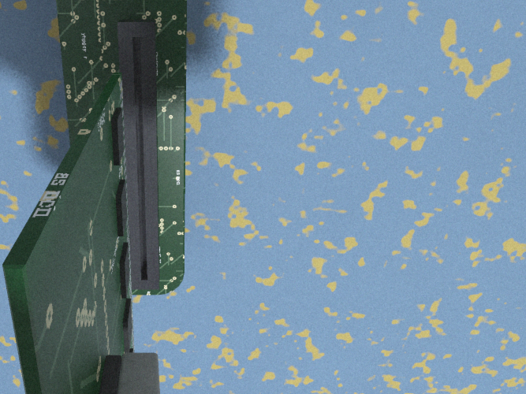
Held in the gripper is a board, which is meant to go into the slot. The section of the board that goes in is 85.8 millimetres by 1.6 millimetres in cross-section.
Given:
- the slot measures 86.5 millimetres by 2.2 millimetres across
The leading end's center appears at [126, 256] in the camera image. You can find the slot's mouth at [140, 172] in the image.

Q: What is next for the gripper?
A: It's lined up and straight, so slide it straight in.
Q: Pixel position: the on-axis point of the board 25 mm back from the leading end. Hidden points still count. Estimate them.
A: [111, 346]
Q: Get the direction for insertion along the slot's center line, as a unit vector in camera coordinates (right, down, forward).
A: [0.00, -0.37, 0.93]
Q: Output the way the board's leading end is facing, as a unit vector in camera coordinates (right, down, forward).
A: [0.00, -0.37, 0.93]
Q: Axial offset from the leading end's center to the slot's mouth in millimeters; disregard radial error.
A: 44 mm
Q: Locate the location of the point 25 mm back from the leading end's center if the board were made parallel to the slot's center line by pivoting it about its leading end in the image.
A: [111, 346]
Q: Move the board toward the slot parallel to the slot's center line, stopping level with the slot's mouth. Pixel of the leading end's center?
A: [140, 171]
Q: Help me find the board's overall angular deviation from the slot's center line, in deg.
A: 0.0 degrees
